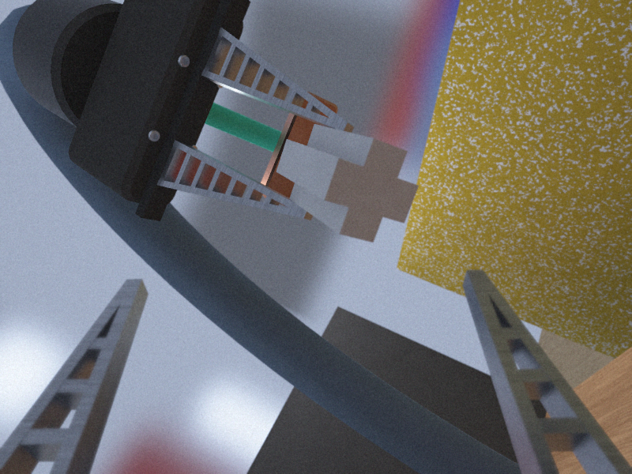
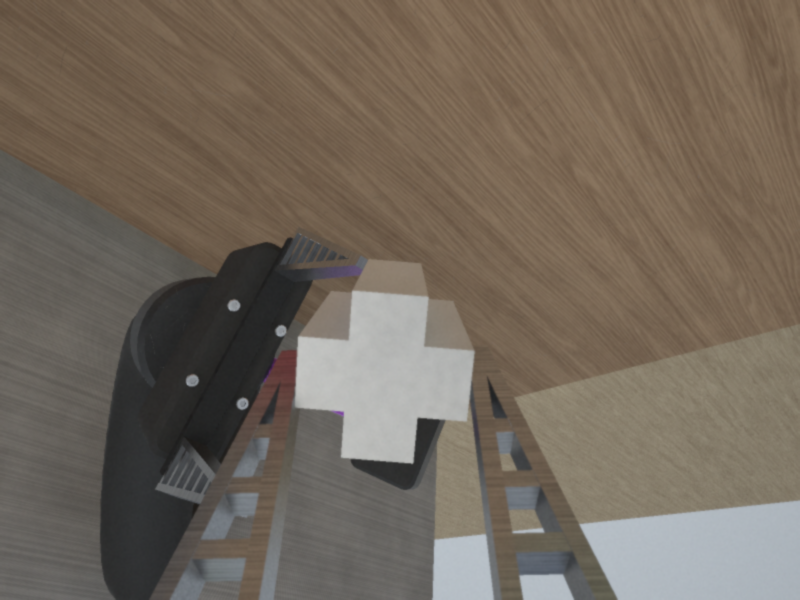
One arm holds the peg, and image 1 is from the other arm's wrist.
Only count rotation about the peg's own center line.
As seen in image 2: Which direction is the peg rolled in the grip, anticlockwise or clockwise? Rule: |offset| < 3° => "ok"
Clockwise
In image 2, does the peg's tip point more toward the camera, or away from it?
Away
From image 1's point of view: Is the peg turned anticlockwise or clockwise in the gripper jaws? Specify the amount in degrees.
6° anticlockwise
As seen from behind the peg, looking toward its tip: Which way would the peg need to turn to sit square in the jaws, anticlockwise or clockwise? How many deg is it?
6° anticlockwise
